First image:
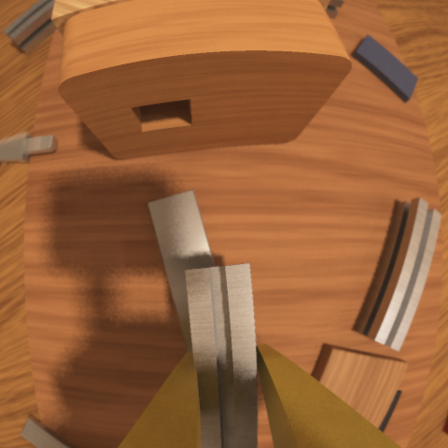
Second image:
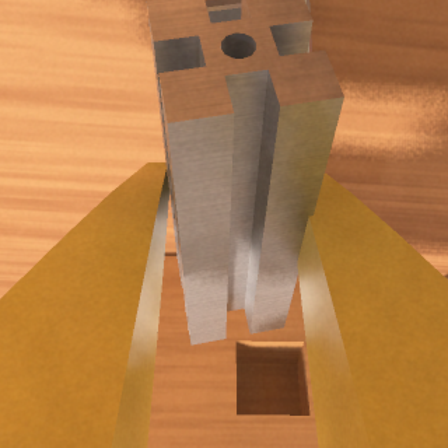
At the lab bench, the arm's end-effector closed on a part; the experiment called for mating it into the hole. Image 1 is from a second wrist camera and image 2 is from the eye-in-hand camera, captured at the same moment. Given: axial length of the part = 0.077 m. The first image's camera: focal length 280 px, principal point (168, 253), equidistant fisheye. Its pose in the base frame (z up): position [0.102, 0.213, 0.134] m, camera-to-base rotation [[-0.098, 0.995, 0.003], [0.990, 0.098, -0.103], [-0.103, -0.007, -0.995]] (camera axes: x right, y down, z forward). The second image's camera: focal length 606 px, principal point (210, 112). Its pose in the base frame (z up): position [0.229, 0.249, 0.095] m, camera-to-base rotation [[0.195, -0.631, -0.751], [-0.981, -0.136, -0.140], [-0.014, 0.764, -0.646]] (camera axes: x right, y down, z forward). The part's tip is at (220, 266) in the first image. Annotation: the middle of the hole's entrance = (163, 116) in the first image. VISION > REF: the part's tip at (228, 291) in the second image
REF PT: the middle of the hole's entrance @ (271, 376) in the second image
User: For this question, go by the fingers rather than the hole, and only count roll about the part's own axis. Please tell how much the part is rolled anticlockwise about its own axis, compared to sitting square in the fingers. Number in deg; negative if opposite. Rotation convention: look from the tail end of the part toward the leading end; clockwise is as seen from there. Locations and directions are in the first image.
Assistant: 11
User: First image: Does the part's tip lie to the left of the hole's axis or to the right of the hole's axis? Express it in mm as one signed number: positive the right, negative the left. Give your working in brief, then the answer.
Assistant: Leading end at (220, 266), hole at (163, 116)
Gap along the axis ≈ 56.6 mm
Pushed straight in, it lands at (200, 113)
Its miss has a component of 36.2 px to the right
Scale that way ≈ 2.7 px/mm
Offset = 36.2 / 2.7 = 13.4 mm
Answer: 13.4
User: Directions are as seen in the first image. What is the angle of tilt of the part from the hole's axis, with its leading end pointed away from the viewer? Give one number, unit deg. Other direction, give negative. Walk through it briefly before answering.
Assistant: If it were straight, the part would be seen about 93° from end-on
It's seen about 90° from end-on
Its tail end leans 93 - 90 = 3° toward the viewer, so its leading end points away from the viewer
Answer: 3
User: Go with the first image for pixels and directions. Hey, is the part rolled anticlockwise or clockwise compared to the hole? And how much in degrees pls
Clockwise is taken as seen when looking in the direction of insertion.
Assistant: 11° anticlockwise
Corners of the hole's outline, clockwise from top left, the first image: (130, 107), (190, 99), (192, 125), (142, 131)
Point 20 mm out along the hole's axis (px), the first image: (169, 165)
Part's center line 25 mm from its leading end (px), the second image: (230, 240)
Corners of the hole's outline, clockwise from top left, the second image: (235, 341), (303, 341), (310, 415), (236, 414)
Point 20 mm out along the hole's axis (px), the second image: (276, 353)
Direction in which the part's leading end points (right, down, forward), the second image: [0.01, 0.62, 0.79]
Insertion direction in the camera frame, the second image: [0.01, 0.65, 0.76]
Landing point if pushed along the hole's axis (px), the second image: (225, 372)
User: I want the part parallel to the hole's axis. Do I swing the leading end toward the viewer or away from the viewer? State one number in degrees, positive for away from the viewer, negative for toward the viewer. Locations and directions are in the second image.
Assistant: -2
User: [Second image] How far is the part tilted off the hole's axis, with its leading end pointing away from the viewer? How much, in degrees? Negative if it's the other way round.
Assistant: 2
